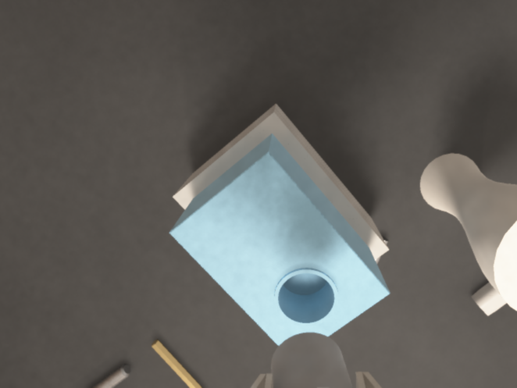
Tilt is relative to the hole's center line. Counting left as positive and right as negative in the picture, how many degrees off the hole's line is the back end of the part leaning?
-5°

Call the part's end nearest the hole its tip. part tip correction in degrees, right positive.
5

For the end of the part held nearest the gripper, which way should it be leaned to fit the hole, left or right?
left

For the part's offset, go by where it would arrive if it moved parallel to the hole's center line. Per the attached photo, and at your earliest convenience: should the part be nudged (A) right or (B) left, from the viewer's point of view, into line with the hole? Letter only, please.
A

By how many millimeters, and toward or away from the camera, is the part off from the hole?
5 mm toward the camera.

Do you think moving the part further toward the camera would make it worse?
Yes
